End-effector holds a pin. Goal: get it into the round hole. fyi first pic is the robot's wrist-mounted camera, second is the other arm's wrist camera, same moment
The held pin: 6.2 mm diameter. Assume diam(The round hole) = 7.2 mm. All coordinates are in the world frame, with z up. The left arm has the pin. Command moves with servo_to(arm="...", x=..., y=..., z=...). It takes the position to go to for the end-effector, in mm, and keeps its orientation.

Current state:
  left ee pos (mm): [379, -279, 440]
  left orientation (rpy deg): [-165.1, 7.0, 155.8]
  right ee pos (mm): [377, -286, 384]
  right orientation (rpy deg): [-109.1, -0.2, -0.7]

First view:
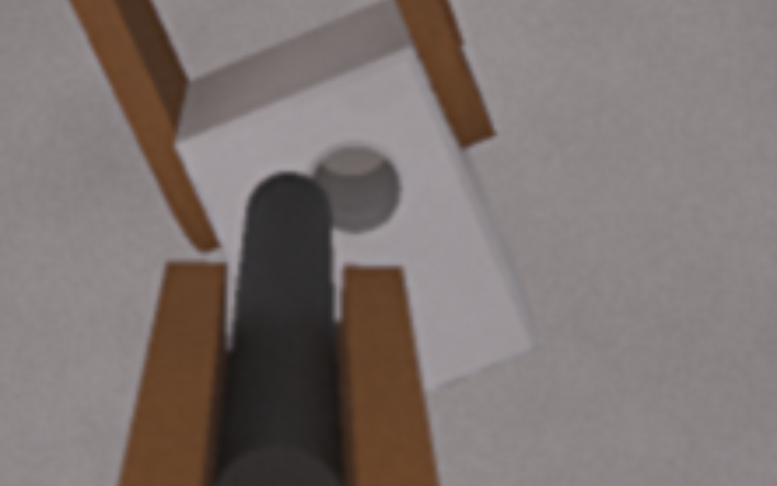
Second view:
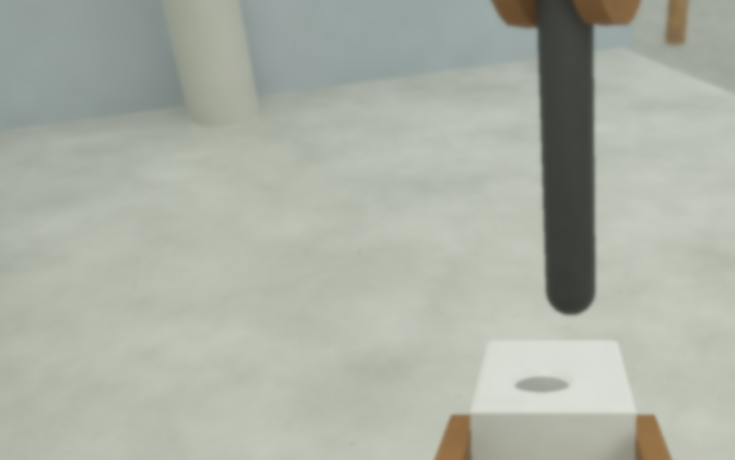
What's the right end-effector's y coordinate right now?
-286 mm
